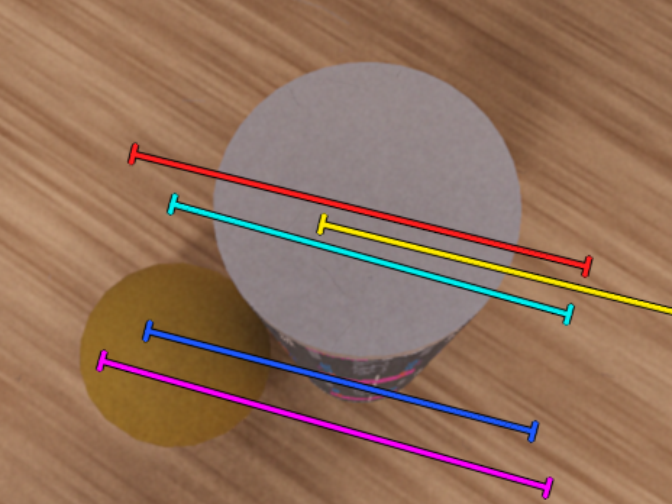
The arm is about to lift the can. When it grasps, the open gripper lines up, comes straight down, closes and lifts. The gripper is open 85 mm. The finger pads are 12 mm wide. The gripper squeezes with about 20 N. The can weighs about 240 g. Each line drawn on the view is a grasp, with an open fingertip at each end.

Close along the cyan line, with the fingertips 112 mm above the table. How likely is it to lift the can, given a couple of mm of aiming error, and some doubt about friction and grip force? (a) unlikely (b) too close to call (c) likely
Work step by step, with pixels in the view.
Open fingertips: (172, 204) and (568, 314)
Way in: clear.
The fingers overlap it by 22 mm from their tips.
Width at the pads: 52 mm
Once gripped, the pads press on it head-on.
Weight: about 240 g
Center of mass: (362, 294), 3 mm horizontally from the middle of where it's gripped
The pads can hold that.
Answer: c
